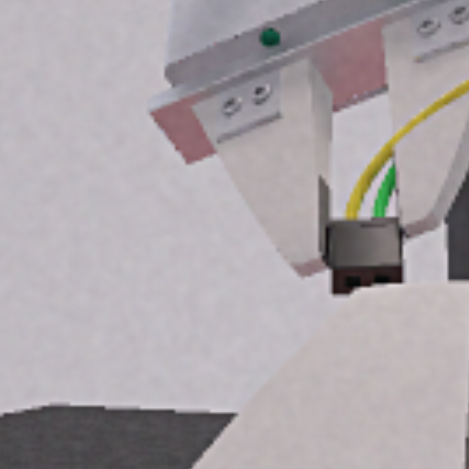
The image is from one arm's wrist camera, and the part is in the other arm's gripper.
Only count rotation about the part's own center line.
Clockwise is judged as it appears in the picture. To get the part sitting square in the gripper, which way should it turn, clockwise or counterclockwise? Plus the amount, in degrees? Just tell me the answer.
26° counterclockwise
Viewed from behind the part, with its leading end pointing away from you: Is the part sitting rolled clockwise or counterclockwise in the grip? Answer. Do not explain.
counterclockwise
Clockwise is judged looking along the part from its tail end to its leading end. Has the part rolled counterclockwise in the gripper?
yes
